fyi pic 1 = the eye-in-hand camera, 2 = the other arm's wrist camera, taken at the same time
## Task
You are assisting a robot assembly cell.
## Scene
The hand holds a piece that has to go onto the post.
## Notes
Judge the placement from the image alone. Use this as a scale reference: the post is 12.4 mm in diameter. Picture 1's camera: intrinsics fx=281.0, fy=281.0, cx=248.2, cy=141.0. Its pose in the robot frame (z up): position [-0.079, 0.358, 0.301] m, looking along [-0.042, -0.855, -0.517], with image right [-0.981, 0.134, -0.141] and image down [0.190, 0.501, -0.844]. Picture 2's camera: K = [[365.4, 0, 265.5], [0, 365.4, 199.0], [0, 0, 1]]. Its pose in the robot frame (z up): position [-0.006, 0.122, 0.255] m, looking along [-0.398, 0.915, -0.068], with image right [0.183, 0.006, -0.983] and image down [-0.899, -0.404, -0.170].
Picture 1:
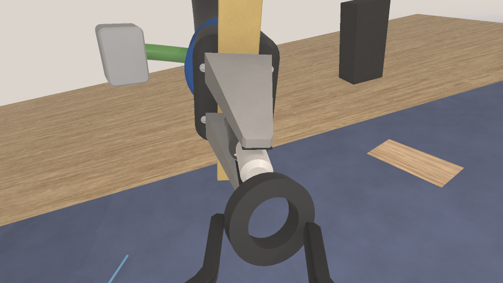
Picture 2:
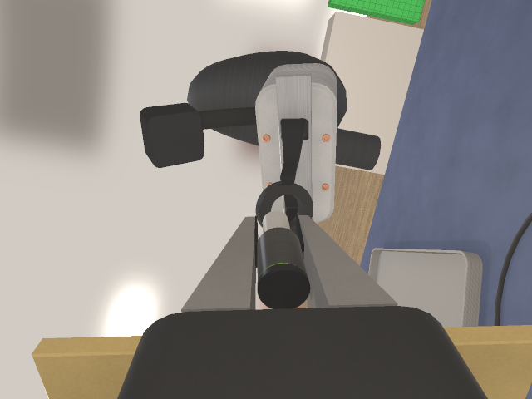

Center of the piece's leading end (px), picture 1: (265, 213)
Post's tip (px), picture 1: (257, 176)
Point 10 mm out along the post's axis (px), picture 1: (262, 194)
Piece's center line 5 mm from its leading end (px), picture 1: (271, 220)
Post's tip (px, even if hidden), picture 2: (275, 220)
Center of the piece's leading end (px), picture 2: (287, 211)
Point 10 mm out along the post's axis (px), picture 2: (274, 211)
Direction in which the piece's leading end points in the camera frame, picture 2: [0.30, 0.19, -0.94]
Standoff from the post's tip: 12.1 mm
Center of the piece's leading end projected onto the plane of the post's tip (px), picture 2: (289, 222)
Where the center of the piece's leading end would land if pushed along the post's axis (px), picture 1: (259, 191)
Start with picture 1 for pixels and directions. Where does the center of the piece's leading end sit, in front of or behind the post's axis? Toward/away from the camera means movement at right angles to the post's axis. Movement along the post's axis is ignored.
Behind
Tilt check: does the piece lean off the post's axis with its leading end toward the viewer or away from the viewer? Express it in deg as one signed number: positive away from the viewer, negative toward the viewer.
+12
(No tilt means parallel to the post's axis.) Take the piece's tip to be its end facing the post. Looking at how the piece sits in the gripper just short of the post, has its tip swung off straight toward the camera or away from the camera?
Its tip has swung 12° away from the camera.
